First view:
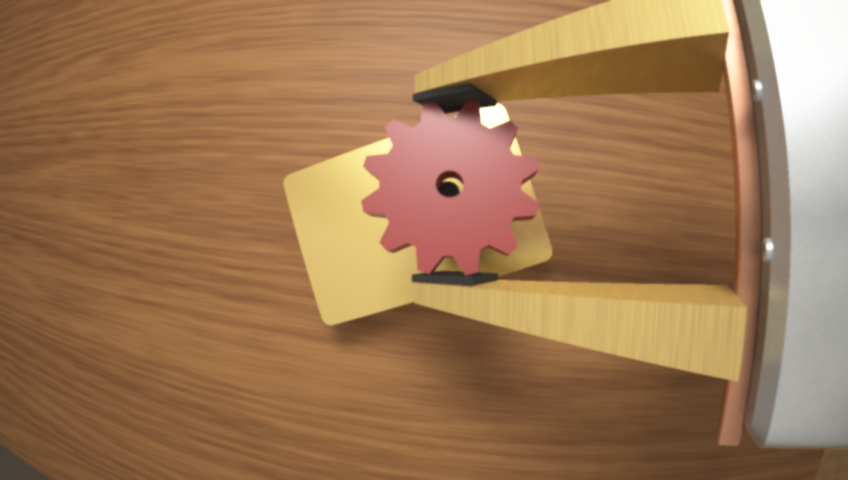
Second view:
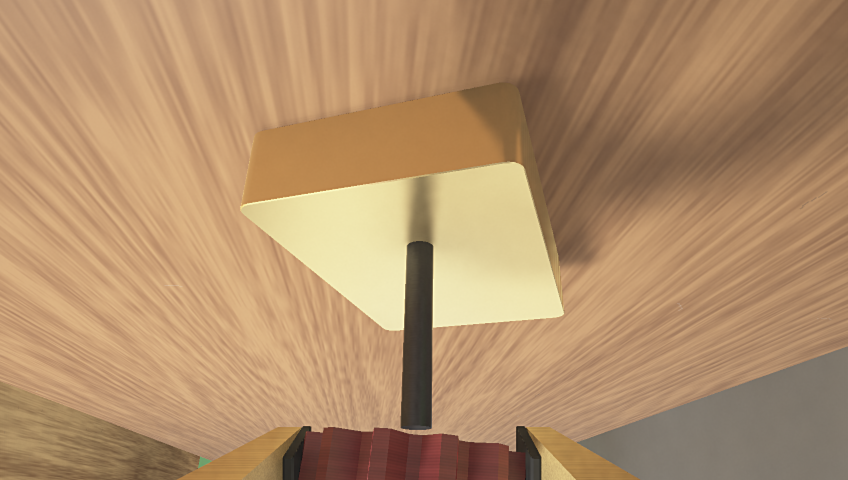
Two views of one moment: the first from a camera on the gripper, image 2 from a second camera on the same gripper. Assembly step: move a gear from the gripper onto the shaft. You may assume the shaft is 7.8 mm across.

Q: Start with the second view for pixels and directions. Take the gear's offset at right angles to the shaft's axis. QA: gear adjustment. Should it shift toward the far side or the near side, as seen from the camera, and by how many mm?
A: Far side, 1 mm

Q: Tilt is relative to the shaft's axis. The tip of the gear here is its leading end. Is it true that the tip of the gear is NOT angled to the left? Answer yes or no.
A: yes
